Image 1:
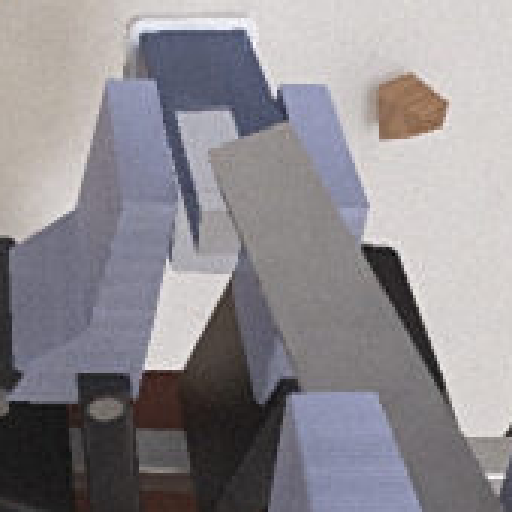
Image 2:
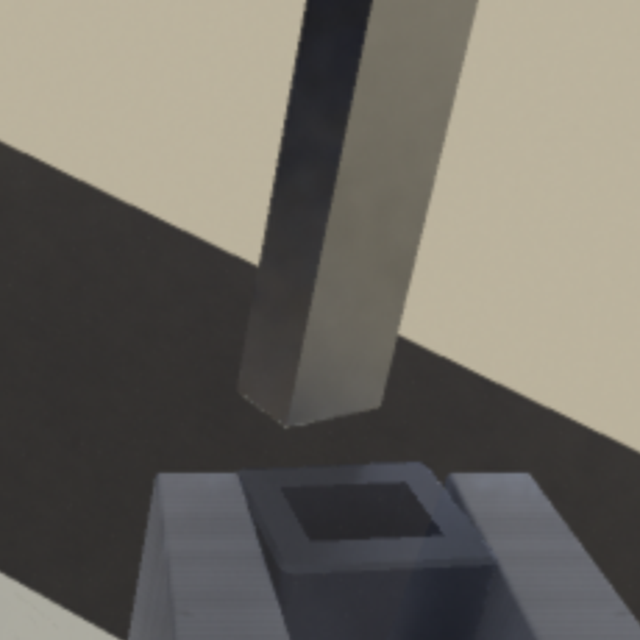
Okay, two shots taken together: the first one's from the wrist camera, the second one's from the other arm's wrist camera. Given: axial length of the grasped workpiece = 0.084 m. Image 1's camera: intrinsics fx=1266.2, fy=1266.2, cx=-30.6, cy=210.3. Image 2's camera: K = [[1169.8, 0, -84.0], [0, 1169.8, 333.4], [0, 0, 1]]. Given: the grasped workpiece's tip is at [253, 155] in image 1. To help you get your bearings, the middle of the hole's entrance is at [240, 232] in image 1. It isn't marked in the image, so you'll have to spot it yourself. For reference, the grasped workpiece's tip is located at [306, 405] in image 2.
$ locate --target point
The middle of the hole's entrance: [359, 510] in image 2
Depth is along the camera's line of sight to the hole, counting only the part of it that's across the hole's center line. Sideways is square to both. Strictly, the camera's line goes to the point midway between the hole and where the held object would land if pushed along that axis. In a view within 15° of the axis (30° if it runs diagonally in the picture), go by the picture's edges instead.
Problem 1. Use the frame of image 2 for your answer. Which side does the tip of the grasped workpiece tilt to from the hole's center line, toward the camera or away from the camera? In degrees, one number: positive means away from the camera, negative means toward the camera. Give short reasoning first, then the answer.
If it were straight, the grasped workpiece would be seen about 59° from end-on
It's seen about 63° from end-on
Its tail end leans 63 - 59 = 4° away from the camera, so its tip points toward the camera
Answer: -4
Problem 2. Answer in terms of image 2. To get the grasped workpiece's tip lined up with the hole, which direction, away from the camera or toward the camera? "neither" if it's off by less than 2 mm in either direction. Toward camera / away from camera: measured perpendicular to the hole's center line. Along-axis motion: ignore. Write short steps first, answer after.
Image 2: tip at [306, 405], hole at [359, 510]
Image 1: tip at [253, 155], hole at [240, 232]
Let g be the gap along the axis, d the offset away from image 2's camera, and s the offset to the right in image 2
s ≈ -5.3 mm
In image 2 it looks 7.4 mm out along the axis: 0.82 g + 0.57 d + 0.02 s = 7.4
In image 1 it looks -7.9 mm out along the axis: 0.6 g - 0.56 d + 0.57 s = -7.9
Solving: g = 1.8 mm, d = 10.6 mm
Answer: toward
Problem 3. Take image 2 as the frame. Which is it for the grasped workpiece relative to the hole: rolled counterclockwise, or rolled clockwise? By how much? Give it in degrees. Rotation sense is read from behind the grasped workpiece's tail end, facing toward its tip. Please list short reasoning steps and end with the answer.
Across its tip, its midline runs from [286, 391] to [326, 419]
Matched to the hole, that would run from [295, 390] to [317, 420]
So it's rolled about 20° counterclockwise
Answer: counterclockwise, 20°
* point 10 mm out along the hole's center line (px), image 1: [256, 284]
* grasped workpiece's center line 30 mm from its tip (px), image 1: [329, 316]
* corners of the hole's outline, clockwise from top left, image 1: [200, 210], [285, 208], [278, 253], [196, 255]
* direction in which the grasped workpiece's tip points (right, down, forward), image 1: [-0.05, -0.53, 0.85]
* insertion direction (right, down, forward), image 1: [0.00, -0.57, 0.82]
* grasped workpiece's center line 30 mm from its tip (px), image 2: [383, 36]
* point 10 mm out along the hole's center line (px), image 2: [384, 395]
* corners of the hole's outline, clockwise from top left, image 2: [279, 487], [405, 481], [444, 535], [309, 541]
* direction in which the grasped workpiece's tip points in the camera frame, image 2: [-0.04, 0.90, 0.44]
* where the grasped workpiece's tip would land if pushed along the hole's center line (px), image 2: [303, 423]
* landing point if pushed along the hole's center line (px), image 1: [250, 146]
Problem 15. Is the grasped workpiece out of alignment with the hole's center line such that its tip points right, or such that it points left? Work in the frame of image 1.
left
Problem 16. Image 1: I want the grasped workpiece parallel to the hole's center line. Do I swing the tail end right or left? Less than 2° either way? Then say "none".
left
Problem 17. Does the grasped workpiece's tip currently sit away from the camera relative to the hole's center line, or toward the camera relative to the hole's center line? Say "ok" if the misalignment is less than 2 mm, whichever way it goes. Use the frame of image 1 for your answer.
toward
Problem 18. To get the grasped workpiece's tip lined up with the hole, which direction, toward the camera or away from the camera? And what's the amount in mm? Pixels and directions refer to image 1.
away, 11.1 mm
